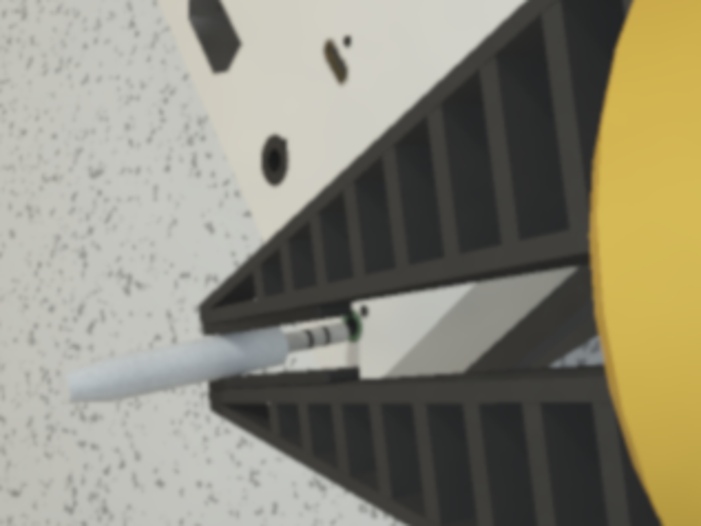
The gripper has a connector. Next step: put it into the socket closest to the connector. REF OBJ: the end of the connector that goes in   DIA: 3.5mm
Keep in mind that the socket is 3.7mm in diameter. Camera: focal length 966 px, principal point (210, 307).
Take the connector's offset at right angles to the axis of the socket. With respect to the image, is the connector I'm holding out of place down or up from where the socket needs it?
down
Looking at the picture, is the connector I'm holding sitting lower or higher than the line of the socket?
lower
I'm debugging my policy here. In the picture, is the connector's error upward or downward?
Downward
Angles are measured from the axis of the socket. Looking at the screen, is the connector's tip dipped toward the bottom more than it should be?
No
